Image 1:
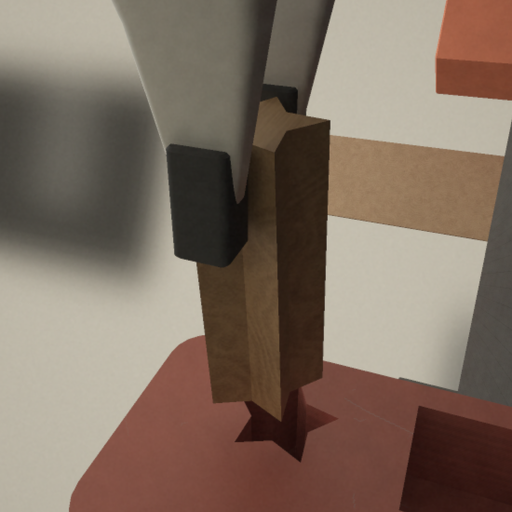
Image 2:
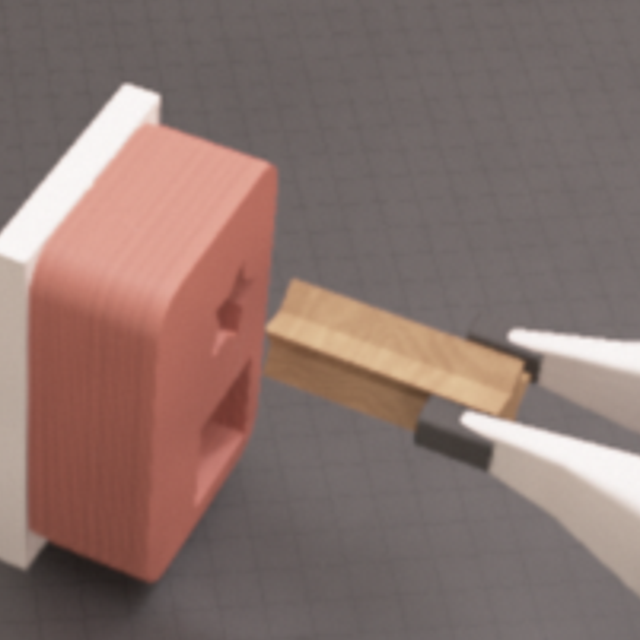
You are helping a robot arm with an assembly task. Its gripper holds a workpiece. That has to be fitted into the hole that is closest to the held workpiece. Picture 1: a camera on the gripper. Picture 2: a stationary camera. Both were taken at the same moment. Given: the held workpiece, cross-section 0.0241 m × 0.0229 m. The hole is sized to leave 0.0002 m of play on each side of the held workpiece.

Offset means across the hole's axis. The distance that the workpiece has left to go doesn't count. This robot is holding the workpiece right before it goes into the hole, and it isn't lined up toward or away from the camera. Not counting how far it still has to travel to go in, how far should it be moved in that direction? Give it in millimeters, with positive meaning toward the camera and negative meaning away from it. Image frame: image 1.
-1.8 mm
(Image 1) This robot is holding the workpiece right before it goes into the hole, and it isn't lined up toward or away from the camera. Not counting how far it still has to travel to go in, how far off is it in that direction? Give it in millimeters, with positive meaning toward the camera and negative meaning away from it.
+1.8 mm
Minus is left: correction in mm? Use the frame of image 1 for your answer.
4.2 mm
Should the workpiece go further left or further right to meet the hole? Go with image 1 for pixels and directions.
right
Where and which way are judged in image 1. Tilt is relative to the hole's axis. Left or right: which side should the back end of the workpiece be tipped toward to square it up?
Right
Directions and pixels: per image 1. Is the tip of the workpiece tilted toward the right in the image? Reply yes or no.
yes
